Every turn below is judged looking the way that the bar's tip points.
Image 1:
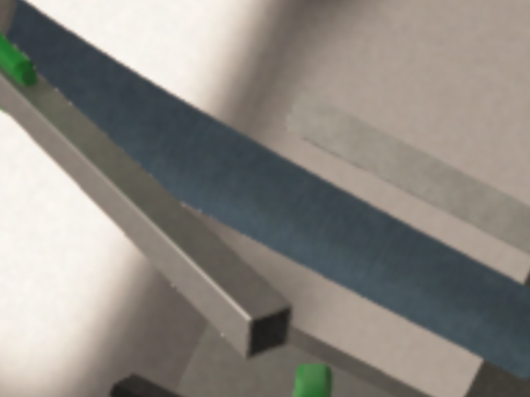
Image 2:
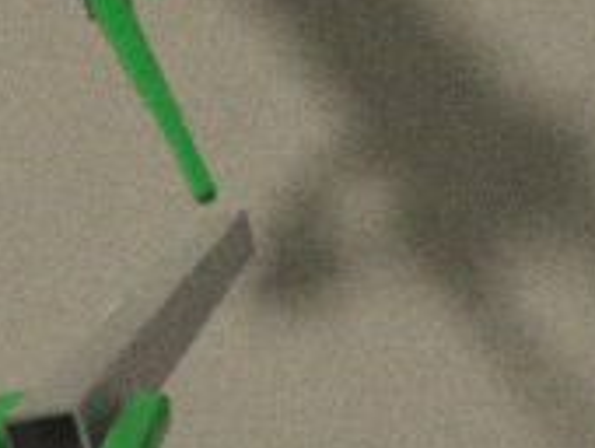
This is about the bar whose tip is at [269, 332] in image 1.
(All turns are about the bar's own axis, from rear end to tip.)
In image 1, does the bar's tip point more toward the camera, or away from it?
Toward
